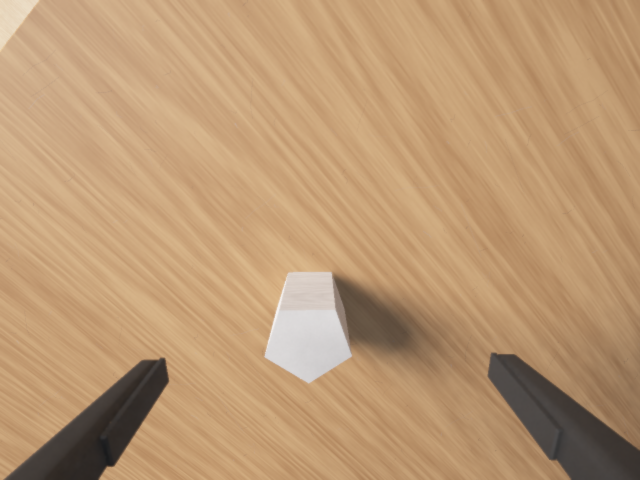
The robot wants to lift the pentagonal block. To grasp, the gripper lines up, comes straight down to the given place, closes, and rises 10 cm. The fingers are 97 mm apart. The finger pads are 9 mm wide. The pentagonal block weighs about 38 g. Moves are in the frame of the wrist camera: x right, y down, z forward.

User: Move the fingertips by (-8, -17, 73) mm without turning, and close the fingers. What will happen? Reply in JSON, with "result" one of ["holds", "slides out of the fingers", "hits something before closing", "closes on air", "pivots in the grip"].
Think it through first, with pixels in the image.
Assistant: Open fingertips: (219, 281) and (401, 278)
Their height above the table: 7 mm
Way in: clear.
The fingers overlap it by 36 mm from their tips.
Width at the pads: 27 mm
Once gripped, the pads press on it about 20° from head-on.
Weight: about 38 g
Center of mass: (309, 318), 15 mm horizontally from the middle of where it's gripped
The pads can hold that.
Answer: {"result": "holds"}

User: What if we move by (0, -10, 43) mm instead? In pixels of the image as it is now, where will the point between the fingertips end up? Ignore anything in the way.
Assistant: (325, 305)

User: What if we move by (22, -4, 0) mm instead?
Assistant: (401, 354)

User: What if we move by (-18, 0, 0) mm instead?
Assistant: (268, 366)

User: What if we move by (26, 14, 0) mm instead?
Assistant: (413, 411)
